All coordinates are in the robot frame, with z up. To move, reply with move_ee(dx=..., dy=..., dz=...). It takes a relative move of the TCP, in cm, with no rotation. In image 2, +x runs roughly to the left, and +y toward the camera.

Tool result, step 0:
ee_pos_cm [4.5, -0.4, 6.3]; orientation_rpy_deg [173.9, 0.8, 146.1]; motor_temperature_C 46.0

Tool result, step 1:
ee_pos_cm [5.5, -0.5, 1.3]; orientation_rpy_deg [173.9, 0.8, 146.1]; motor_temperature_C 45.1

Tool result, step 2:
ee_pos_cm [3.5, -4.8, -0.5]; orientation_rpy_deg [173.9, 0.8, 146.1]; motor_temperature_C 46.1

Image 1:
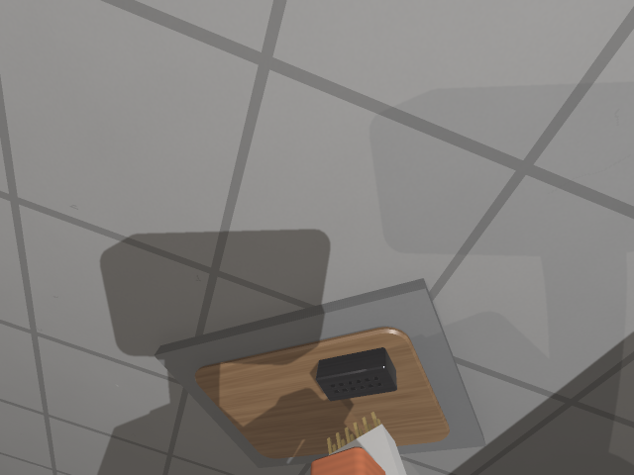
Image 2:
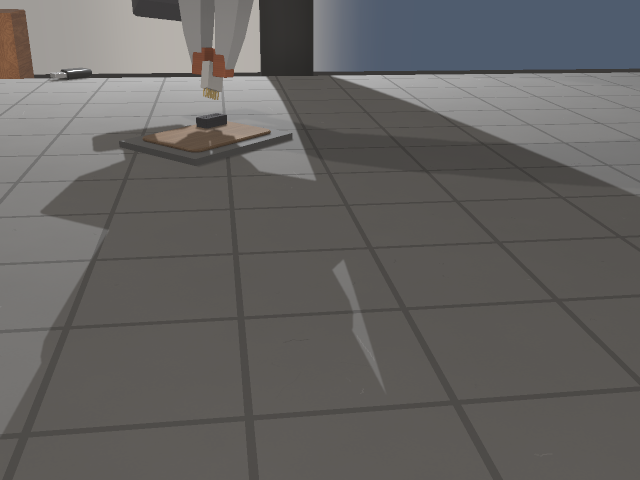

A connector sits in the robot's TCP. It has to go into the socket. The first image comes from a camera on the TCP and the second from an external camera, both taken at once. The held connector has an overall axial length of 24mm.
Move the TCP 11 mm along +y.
move_ee(dx=0.0, dy=1.1, dz=0.0)
